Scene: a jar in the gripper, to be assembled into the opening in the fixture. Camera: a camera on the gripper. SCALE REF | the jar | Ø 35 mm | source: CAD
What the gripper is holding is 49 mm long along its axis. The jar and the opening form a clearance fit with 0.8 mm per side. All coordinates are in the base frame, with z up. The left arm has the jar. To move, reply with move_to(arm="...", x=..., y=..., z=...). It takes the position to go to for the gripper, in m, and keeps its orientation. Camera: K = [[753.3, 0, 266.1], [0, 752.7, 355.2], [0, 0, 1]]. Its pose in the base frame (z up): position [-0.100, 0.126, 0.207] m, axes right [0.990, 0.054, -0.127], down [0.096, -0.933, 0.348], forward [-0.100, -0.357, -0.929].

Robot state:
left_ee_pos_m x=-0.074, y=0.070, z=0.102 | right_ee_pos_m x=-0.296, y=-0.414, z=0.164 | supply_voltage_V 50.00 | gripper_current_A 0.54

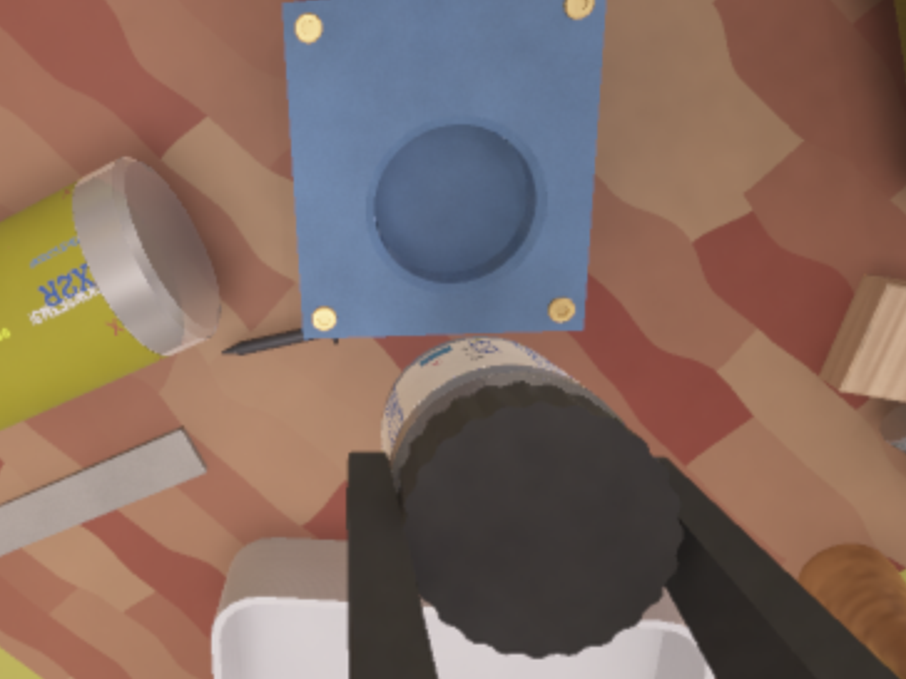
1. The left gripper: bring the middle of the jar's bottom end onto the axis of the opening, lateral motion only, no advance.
move_to(arm="left", x=-0.078, y=0.103, z=0.102)
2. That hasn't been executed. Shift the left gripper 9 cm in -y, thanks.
move_to(arm="left", x=-0.074, y=-0.020, z=0.102)
